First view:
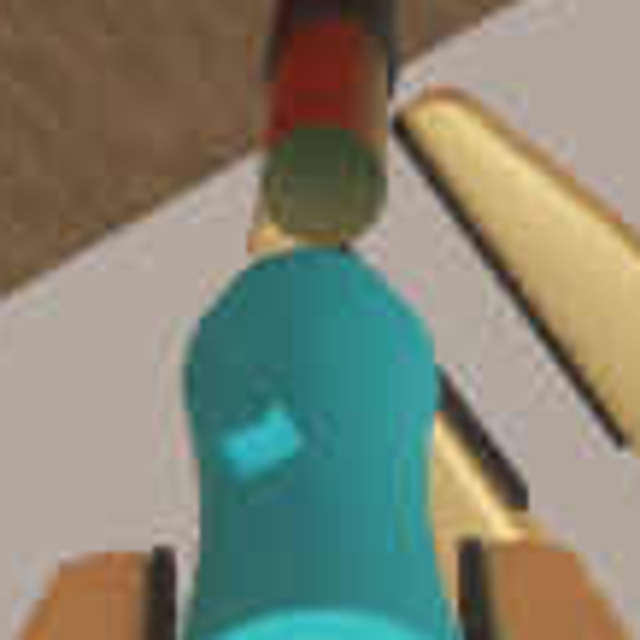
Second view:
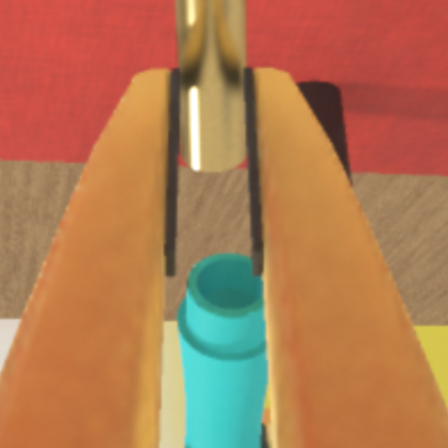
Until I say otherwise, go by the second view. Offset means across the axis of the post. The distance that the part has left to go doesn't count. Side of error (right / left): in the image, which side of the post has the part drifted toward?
Right
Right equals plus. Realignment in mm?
-2.5 mm
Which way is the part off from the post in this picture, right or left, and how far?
Right, 2.5 mm
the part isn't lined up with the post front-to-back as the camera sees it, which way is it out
forward, toward the camera
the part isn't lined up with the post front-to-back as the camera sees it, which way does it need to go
back, away from the camera
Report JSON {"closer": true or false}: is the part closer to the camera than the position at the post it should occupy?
{"closer": true}
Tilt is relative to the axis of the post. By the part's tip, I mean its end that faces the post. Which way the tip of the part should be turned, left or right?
It should be turned to the left.
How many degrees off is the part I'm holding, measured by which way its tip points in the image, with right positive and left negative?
3°
